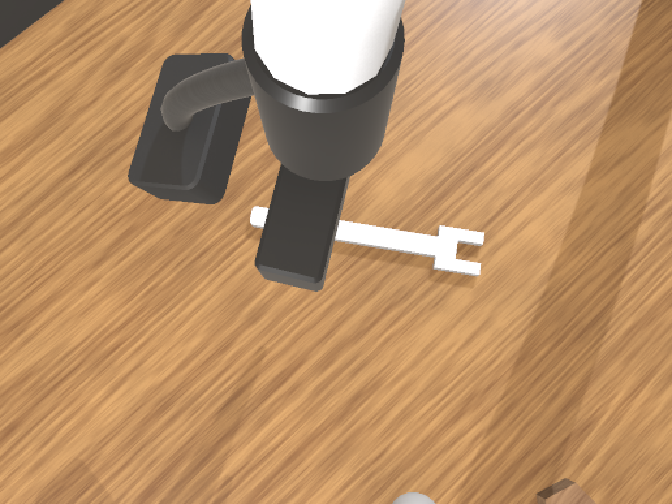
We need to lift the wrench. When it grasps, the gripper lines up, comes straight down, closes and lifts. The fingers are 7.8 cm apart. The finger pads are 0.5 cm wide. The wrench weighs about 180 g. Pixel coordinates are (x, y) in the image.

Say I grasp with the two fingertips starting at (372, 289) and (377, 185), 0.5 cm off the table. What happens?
It's held firmly, and lifts cleanly.
